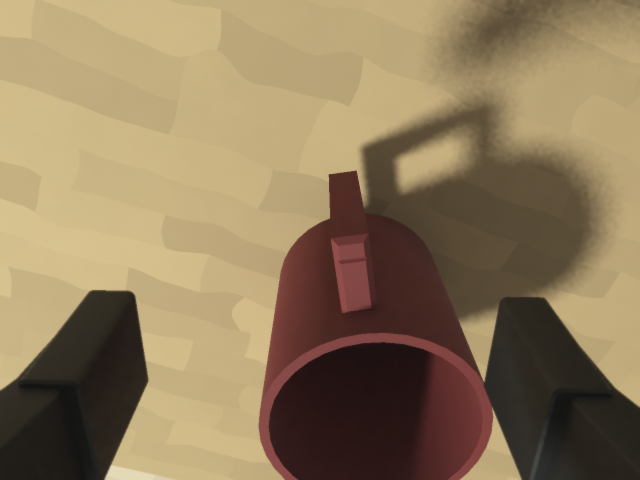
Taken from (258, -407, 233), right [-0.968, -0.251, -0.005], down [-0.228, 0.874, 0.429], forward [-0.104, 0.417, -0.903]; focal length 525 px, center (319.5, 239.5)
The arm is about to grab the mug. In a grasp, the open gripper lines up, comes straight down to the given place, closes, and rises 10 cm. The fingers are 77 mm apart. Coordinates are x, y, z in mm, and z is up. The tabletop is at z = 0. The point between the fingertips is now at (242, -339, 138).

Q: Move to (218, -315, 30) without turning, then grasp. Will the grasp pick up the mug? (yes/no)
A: yes

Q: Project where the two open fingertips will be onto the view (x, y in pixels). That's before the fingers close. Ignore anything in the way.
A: (269, 244) and (448, 247)
